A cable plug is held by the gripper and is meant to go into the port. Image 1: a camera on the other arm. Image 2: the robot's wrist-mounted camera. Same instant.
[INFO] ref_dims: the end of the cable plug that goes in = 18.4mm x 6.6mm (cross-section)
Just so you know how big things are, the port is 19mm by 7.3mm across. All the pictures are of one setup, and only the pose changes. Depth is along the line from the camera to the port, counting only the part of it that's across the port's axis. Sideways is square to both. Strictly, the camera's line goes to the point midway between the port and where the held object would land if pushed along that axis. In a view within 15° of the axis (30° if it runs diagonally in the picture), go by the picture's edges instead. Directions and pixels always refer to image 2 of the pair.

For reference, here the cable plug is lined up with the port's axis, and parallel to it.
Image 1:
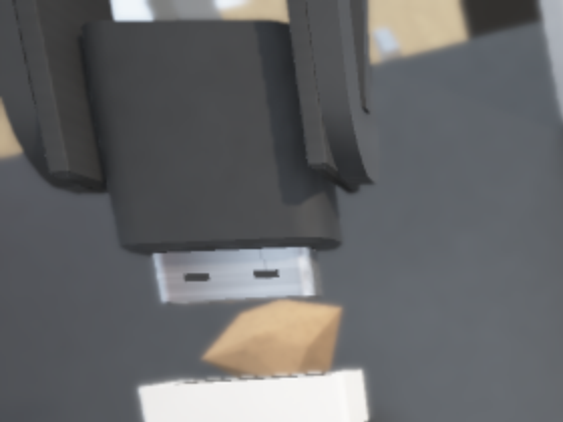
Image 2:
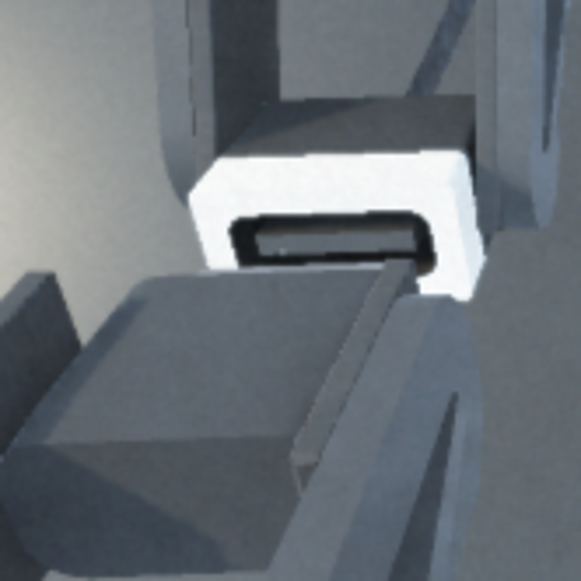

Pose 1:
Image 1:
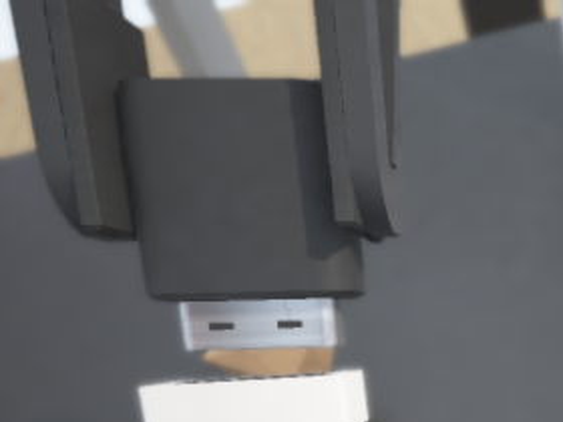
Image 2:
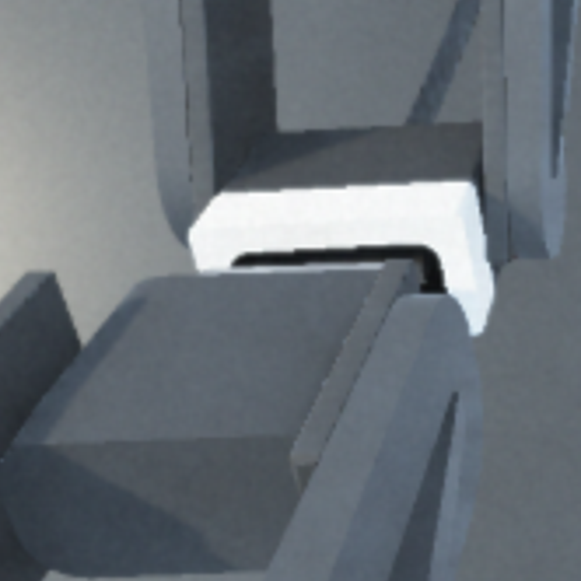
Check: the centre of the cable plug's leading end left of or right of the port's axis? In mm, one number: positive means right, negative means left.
-2.1

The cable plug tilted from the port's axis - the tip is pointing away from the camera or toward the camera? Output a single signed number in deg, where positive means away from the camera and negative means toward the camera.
-1
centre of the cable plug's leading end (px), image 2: (304, 297)
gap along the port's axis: 3.6 mm

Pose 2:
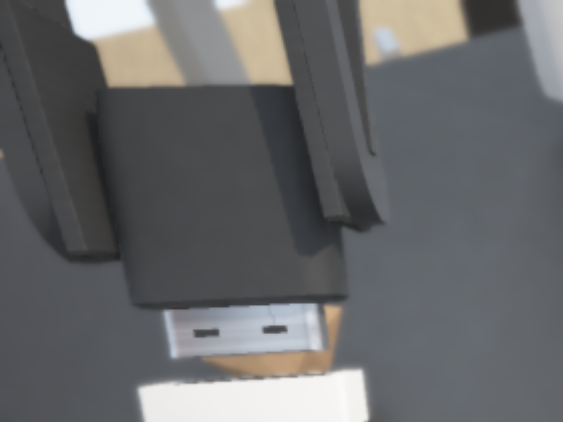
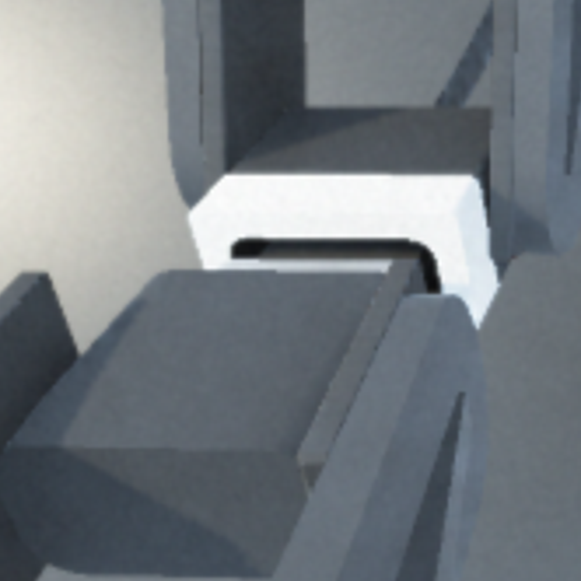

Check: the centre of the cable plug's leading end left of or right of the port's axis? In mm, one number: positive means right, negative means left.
0.1

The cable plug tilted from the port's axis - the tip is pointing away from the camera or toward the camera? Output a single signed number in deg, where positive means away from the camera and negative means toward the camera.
0
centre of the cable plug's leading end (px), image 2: (324, 291)
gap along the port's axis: 3.1 mm

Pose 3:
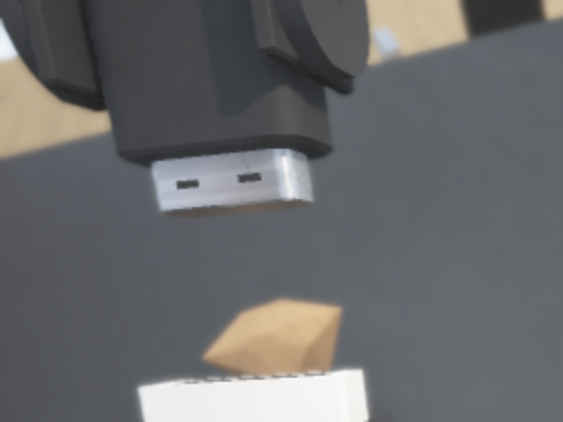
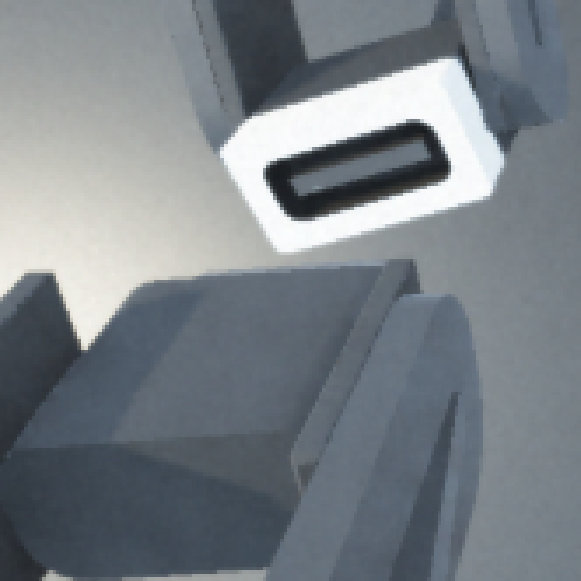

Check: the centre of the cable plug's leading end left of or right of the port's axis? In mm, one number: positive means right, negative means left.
2.0

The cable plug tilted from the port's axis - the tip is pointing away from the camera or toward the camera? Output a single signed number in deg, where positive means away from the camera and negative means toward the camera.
1
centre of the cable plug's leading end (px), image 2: (304, 297)
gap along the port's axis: 21.1 mm

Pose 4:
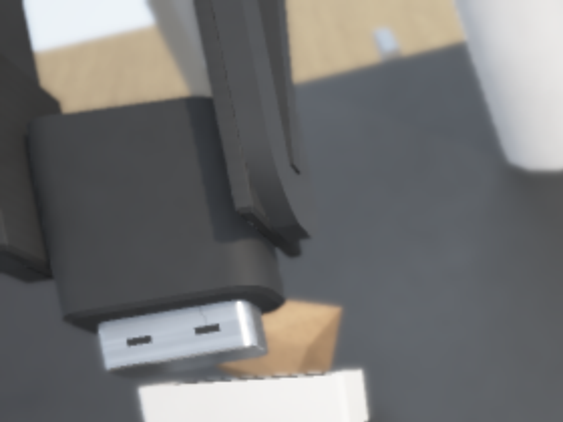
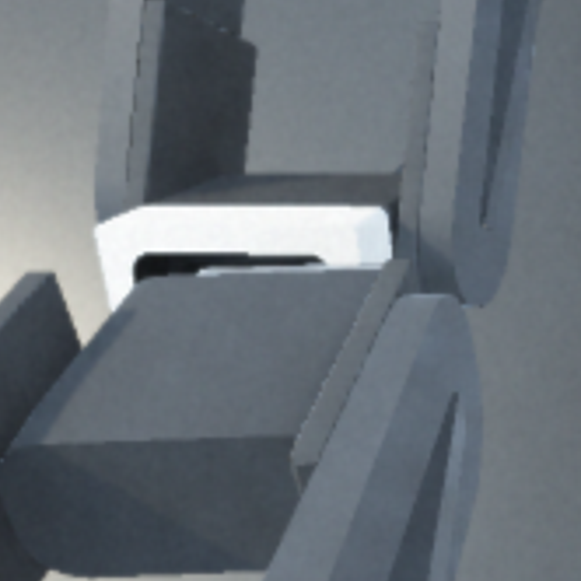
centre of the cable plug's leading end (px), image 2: (304, 297)
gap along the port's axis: 2.4 mm

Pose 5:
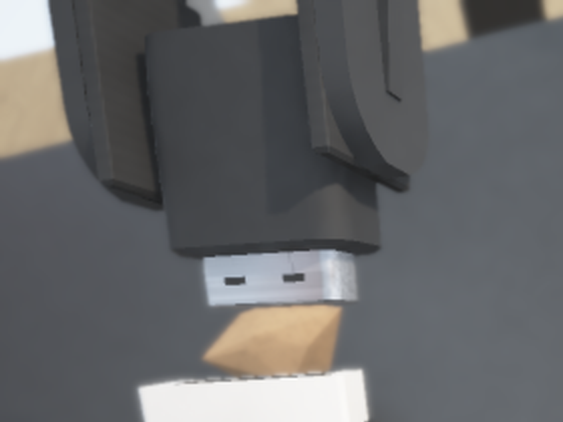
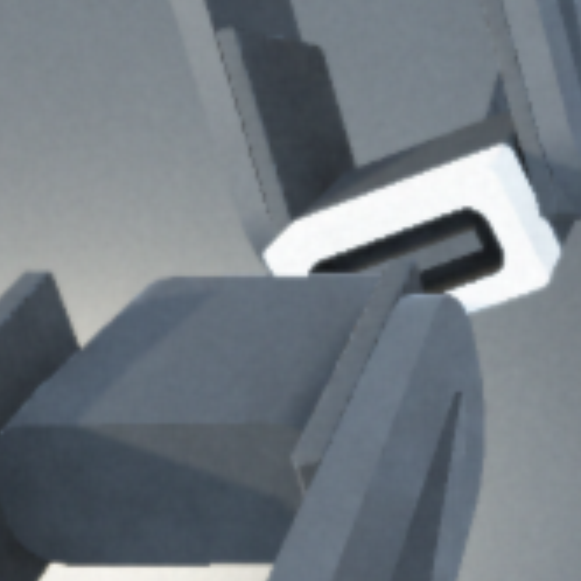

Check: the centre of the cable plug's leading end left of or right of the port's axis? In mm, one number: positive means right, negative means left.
-5.5

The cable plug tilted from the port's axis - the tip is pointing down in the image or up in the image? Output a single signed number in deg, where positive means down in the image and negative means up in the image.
-2
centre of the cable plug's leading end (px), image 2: (317, 306)
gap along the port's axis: 8.9 mm
